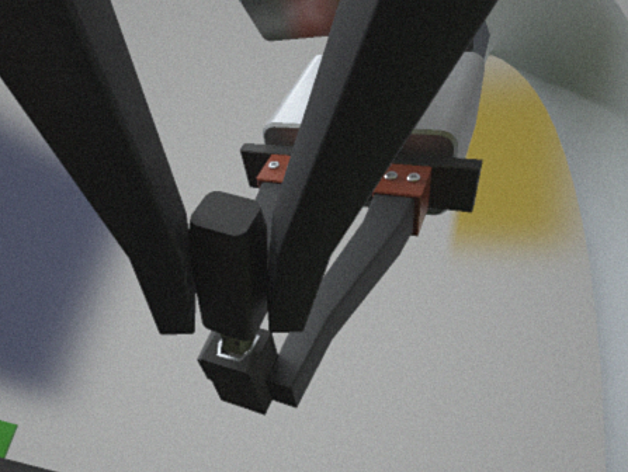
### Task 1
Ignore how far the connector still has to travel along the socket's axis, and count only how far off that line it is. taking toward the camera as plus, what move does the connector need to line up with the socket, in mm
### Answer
-1.7 mm
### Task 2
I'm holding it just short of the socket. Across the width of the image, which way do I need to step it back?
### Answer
To the left.
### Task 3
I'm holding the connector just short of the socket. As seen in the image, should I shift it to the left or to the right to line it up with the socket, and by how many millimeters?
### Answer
To the left, 0.7 mm
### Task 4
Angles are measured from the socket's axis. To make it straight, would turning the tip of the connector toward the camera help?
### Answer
Yes
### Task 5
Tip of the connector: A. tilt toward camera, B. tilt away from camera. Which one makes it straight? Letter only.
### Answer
A
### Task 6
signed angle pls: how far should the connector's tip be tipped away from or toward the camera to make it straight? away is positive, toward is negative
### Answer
-6°
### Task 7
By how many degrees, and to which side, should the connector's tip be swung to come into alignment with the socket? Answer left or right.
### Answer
8 degrees, right
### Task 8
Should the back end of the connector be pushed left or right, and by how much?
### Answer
Left, 8°
